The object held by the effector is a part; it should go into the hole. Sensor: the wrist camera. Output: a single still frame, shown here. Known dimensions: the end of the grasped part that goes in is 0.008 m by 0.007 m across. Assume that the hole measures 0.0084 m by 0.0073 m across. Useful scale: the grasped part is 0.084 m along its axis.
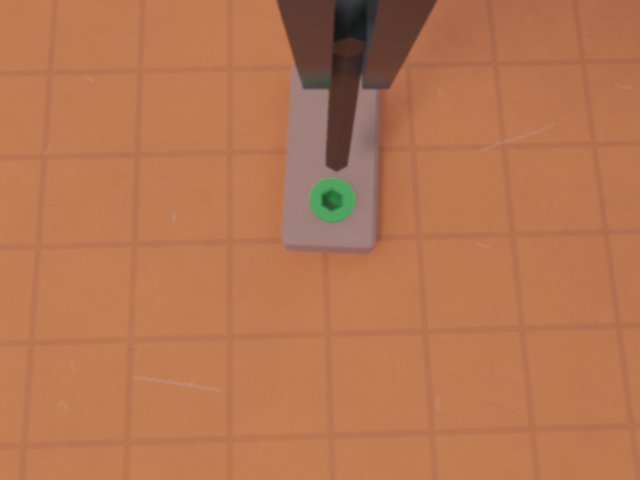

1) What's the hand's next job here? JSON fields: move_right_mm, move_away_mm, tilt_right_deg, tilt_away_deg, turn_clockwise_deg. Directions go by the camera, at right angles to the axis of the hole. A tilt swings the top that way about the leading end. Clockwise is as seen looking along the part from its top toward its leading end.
{"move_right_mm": 0.0, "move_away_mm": 0.0, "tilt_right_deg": 0, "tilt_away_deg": 1, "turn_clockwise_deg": 3}
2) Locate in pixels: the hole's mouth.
[332, 199]
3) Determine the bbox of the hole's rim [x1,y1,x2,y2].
[322, 189, 342, 209]
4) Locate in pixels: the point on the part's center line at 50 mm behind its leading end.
[343, 92]
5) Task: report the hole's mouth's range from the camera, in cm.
26.1 cm
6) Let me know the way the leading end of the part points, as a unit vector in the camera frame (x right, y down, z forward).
[-0.01, 0.23, 0.97]
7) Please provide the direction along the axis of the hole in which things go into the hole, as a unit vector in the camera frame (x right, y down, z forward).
[-0.02, 0.25, 0.97]
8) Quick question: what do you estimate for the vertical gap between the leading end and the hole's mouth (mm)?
41 mm
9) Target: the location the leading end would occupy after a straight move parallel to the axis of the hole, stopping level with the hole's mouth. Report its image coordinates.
[332, 199]
